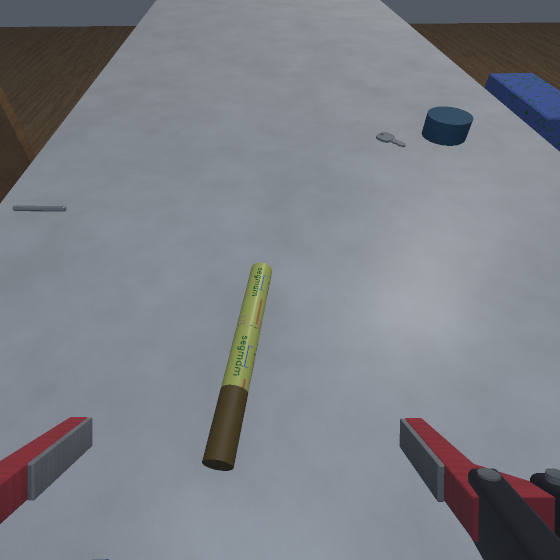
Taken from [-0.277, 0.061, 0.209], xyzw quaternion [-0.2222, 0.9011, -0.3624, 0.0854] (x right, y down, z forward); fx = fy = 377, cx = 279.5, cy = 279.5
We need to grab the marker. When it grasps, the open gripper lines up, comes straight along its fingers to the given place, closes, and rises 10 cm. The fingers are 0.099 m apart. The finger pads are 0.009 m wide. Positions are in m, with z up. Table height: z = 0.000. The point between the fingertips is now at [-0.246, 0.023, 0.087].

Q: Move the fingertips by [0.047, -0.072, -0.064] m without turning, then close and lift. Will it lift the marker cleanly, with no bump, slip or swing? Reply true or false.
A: false
